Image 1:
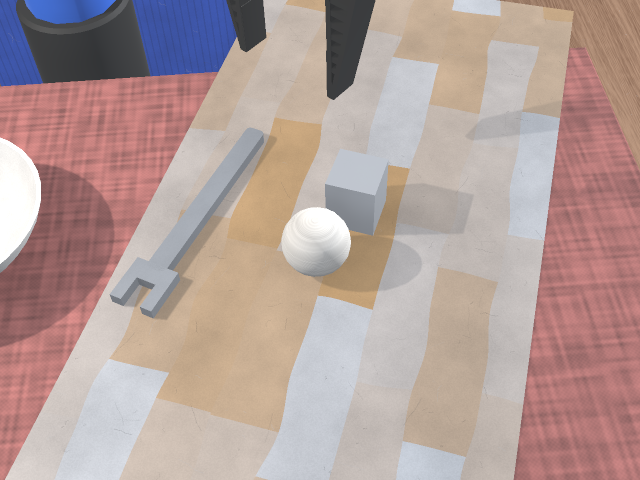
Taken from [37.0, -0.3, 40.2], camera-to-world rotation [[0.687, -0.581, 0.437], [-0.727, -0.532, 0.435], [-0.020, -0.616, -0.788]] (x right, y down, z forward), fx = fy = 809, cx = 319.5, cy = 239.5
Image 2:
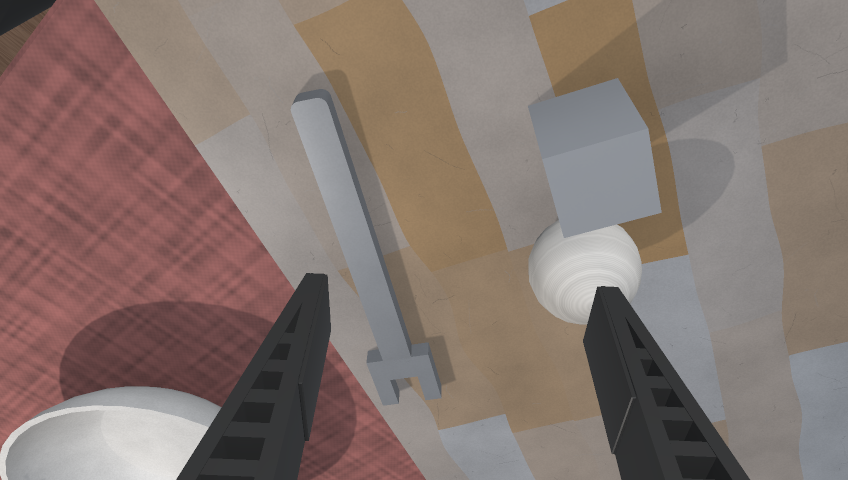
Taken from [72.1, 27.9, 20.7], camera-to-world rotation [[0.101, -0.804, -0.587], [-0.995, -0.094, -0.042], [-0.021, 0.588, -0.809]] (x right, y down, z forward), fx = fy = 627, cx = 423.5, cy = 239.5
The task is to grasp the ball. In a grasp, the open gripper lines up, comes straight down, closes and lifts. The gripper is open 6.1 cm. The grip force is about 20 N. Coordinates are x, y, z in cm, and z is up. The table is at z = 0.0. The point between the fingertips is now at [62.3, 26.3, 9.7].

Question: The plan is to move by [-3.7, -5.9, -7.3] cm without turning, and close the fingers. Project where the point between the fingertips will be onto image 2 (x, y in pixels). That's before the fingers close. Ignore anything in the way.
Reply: [600, 263]

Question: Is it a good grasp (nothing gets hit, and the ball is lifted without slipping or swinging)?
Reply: Yes

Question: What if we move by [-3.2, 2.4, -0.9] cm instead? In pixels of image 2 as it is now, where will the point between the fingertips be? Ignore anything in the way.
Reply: [356, 366]

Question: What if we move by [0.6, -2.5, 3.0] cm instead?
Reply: [599, 405]

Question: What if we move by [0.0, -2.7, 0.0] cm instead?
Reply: [573, 318]

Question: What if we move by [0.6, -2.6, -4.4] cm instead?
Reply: [548, 197]
